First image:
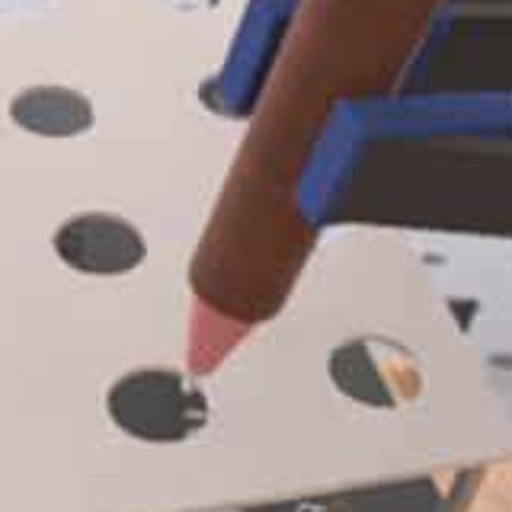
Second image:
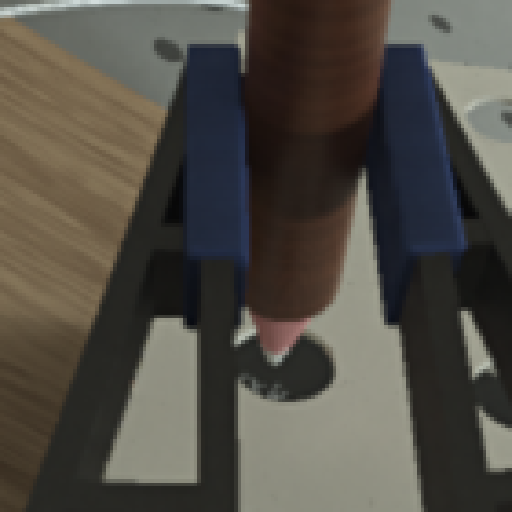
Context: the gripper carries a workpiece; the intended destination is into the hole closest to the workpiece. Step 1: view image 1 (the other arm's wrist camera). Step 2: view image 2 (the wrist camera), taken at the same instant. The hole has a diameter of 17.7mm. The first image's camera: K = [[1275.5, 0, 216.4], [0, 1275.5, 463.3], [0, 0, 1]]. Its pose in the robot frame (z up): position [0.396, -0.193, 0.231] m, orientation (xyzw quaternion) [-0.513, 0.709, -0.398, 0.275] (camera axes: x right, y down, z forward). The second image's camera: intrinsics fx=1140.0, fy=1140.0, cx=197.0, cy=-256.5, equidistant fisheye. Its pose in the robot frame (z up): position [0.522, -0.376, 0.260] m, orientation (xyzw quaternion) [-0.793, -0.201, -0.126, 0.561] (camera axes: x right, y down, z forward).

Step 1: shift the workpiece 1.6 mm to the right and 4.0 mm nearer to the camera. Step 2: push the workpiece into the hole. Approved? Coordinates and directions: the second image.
No. That move goes the wrong way. Tilt the workpiece's back end 12 degrees further from the camera, pivoting on its leading end. Move the workpiece 1.6 mm to the right and 4.0 mm further from the camera. Then guide it straight in.
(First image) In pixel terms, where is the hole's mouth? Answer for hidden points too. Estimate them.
(158,402)
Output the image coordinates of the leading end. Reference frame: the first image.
(186,389)
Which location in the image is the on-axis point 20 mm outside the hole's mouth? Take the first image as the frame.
(170,319)
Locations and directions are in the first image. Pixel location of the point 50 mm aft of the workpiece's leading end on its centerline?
(298,153)
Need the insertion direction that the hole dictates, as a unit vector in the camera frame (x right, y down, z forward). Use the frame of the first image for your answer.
[-0.13, 0.62, 0.77]
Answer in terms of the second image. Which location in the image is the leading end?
(273,360)
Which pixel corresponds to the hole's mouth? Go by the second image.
(283,361)
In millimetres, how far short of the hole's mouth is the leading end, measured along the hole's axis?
4.4 mm
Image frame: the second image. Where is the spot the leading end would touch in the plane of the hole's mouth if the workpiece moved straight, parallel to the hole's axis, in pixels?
(270,377)
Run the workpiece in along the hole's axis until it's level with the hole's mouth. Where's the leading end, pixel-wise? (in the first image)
(184,407)
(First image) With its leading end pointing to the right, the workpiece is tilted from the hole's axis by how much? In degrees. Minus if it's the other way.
-11
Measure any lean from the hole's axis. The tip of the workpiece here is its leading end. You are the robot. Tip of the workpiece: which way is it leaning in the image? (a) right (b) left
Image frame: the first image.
b
